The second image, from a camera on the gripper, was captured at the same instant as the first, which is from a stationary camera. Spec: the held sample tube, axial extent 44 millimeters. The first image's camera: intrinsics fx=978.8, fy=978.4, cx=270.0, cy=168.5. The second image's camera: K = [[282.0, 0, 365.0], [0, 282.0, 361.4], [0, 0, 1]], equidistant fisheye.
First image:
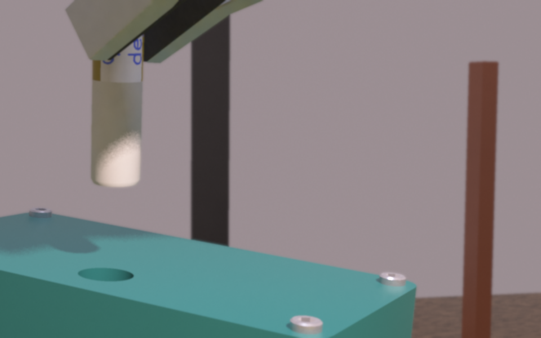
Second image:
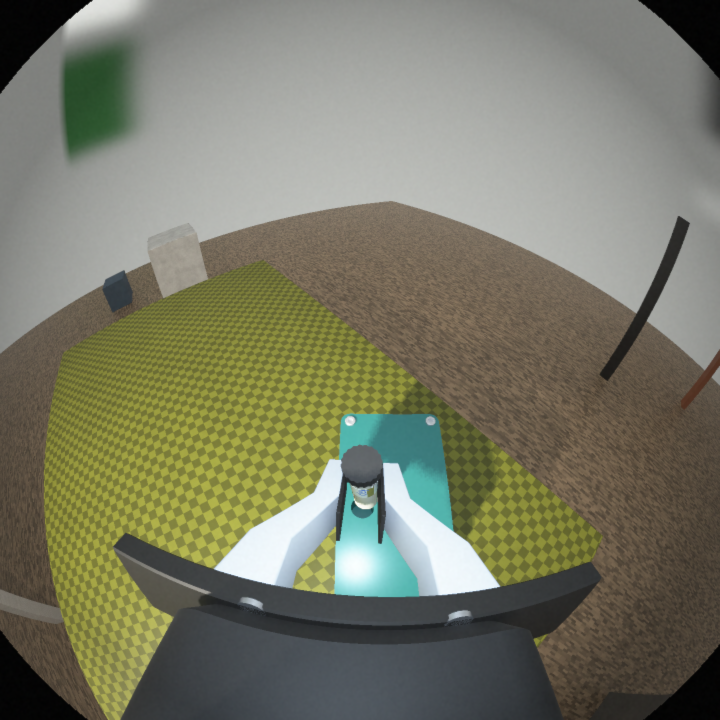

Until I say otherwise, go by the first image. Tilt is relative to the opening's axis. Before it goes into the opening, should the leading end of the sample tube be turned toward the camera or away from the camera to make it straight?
toward
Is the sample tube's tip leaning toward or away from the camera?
It's leaning away from the camera.
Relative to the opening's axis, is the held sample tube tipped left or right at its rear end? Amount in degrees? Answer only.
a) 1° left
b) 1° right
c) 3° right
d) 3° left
d
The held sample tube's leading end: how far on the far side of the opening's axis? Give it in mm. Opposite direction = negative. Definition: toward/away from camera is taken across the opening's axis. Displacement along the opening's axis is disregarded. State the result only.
0.9
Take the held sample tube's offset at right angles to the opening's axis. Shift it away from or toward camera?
Toward
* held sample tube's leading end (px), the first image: (115, 182)
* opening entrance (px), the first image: (106, 274)
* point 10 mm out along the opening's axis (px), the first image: (109, 227)
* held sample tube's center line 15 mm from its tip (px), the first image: (116, 111)
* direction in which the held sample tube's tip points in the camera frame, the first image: [-0.05, 0.98, 0.18]
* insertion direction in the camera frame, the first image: [-0.09, 0.99, 0.12]
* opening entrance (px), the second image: (362, 507)
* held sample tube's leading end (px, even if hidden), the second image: (366, 498)
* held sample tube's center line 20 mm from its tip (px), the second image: (364, 486)
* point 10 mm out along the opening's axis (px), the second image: (363, 503)
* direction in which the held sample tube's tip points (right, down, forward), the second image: [0.03, 0.67, 0.74]
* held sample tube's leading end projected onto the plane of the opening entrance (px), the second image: (364, 507)
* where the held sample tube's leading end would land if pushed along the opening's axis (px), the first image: (109, 273)
